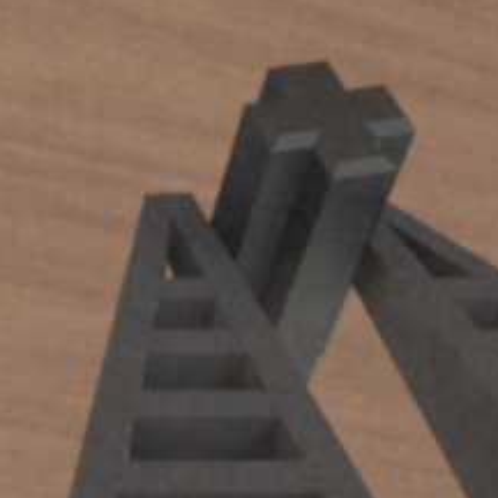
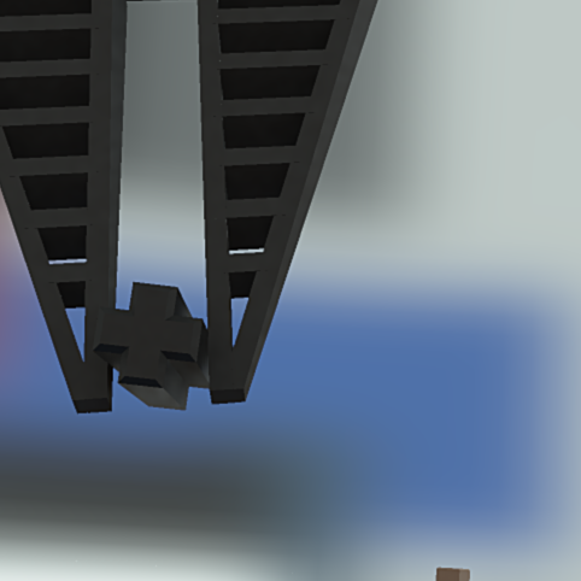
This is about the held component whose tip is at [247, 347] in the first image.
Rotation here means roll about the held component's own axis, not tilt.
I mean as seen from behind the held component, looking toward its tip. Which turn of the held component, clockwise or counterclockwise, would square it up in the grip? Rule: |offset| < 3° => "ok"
clockwise
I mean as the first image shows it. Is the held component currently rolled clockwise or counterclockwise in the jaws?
counterclockwise
